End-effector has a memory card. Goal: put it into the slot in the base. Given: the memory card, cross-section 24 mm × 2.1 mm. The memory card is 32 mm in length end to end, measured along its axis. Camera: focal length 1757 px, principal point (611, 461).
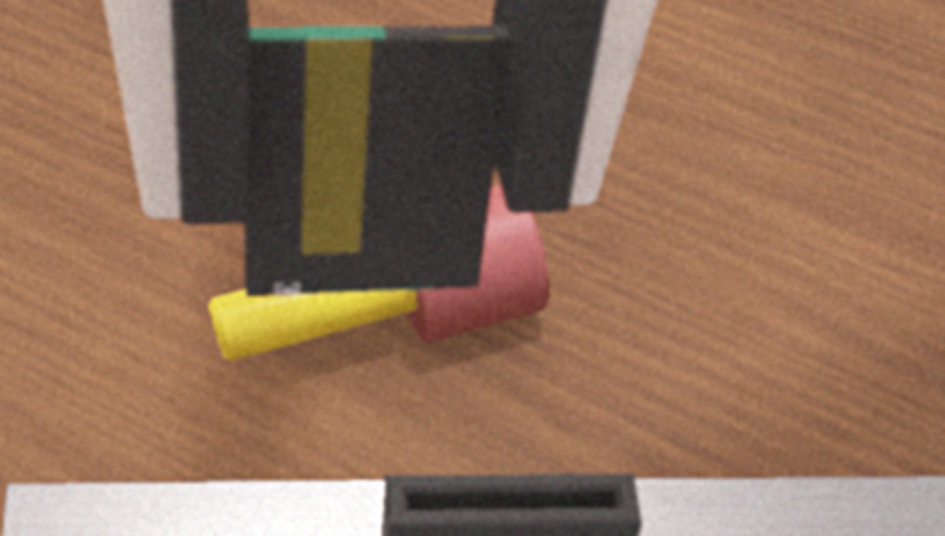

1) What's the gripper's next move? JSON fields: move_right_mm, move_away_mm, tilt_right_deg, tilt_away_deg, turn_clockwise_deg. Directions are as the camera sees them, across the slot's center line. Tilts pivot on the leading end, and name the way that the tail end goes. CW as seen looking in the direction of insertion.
{"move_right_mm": 19.0, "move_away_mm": -3.5, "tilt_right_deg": 0, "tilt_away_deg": -1, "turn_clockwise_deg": 5}
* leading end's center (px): (363, 286)
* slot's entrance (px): (514, 497)
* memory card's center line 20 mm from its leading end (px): (372, 136)
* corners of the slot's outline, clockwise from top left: (407, 489), (617, 487), (620, 505), (408, 507)
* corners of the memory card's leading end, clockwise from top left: (244, 284), (475, 274), (479, 288), (246, 299)
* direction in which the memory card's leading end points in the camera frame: [-0.15, 0.64, 0.75]
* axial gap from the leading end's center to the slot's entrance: 2.75 cm
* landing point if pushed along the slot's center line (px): (352, 454)
